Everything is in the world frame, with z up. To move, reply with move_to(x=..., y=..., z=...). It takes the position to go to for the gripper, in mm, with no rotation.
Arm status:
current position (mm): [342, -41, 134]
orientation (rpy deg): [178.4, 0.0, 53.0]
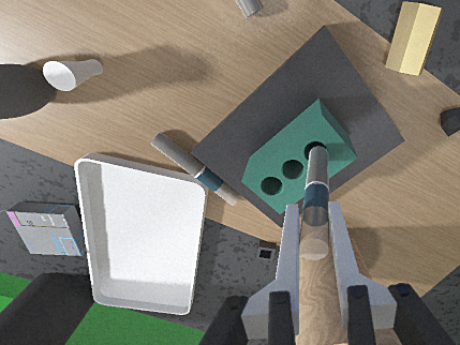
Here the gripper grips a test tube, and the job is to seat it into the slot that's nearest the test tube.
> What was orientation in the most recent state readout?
[178.4, 0.0, 53.0]
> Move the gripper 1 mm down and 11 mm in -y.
move_to(x=342, y=-52, z=133)
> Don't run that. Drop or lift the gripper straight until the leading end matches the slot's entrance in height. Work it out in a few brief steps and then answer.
Now at [342, -41, 134]
Move by [0, 0, -3]
x: 342 + 0 = 342
y: -41 + 0 = -41
z: 134 - 3 = 131
So: move_to(x=342, y=-41, z=131)
